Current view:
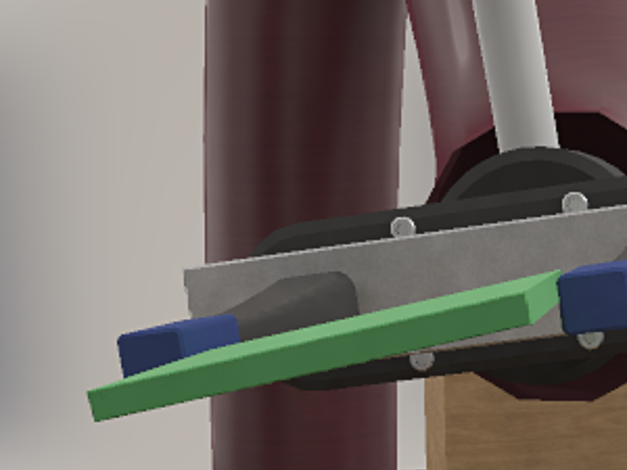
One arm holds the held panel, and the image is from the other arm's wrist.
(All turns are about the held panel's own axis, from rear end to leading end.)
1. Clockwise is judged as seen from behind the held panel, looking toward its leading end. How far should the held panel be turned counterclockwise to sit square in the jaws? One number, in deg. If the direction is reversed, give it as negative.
5
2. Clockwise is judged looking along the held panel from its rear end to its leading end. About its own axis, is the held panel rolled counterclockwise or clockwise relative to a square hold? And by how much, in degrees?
clockwise, 5°
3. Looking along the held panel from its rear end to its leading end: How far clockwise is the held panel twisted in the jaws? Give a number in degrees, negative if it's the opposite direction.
5
